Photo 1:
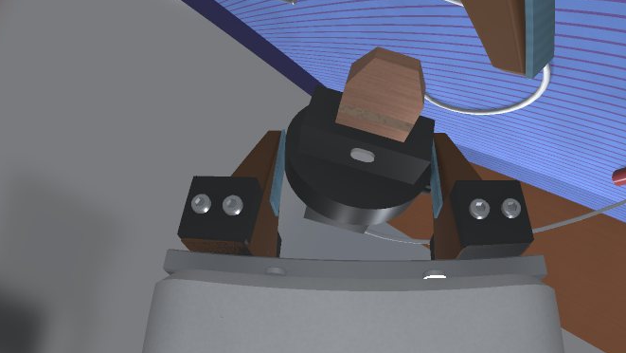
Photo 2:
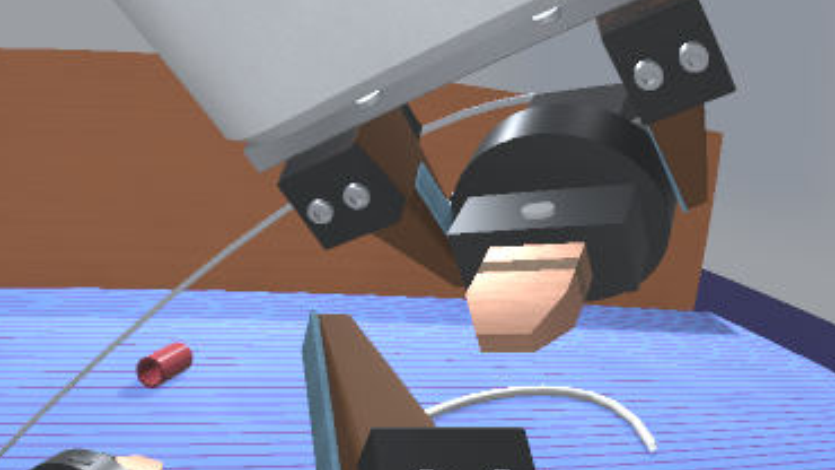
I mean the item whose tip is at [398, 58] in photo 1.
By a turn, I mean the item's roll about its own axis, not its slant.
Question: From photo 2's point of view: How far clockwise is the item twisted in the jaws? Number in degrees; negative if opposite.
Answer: 11

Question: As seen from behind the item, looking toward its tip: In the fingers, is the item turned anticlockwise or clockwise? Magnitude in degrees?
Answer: 11° anticlockwise

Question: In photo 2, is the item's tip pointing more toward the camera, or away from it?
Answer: Toward
